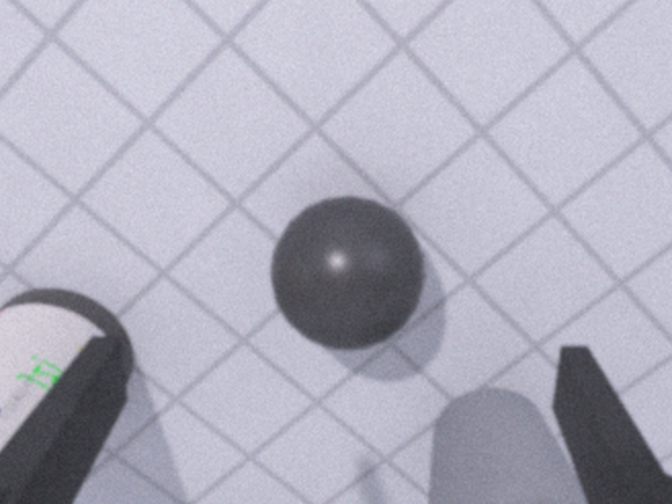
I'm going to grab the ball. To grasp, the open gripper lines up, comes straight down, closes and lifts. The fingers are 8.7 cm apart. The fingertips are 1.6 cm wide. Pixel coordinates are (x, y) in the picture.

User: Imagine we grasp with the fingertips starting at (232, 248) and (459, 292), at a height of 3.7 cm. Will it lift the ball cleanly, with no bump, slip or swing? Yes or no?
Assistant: Yes
